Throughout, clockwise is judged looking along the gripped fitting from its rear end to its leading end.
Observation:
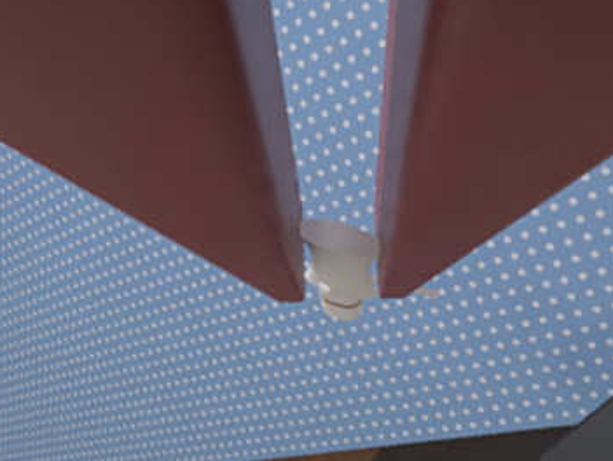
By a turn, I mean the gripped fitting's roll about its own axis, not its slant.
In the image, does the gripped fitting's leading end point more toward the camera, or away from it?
Away

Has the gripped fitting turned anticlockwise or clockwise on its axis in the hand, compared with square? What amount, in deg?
Clockwise, 18°
